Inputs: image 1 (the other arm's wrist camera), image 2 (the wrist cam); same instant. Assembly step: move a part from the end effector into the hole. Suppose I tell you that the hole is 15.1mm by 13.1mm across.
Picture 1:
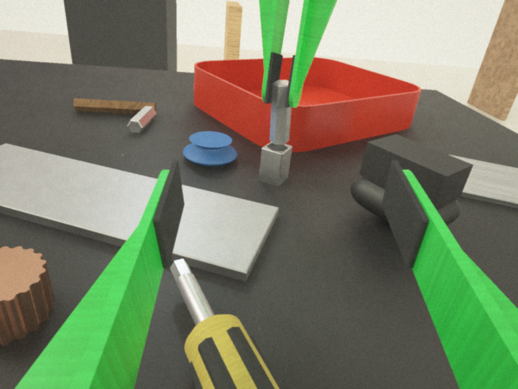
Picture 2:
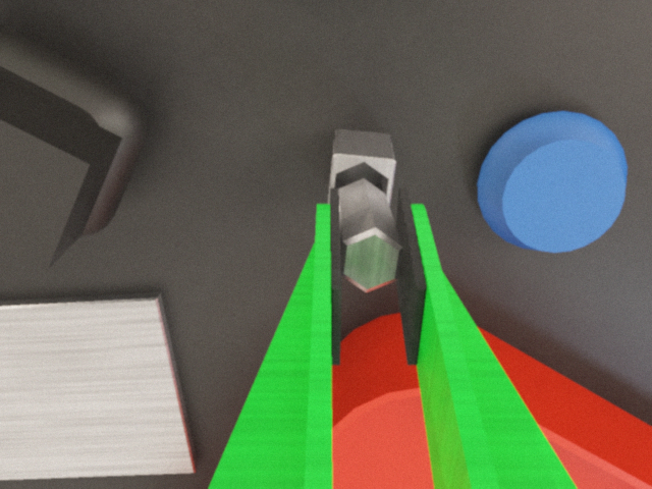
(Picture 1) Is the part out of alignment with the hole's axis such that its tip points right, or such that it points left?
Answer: Right
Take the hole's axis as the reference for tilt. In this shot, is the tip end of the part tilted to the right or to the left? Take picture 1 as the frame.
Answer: It's tilted to the right.
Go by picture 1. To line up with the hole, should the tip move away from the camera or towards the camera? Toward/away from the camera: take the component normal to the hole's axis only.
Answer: Towards
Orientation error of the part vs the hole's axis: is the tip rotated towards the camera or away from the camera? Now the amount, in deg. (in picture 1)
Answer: Away, 4 degrees
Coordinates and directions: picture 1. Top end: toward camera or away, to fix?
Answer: away
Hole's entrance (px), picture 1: (277, 146)
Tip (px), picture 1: (279, 141)
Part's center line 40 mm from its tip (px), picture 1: (282, 82)
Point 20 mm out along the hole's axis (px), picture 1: (281, 118)
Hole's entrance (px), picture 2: (360, 190)
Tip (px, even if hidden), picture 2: (360, 203)
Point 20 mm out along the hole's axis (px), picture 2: (361, 222)
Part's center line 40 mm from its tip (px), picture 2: (371, 262)
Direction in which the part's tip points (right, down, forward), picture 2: [0.00, -0.33, 0.94]
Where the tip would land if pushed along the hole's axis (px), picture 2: (359, 198)
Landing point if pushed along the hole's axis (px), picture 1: (278, 146)
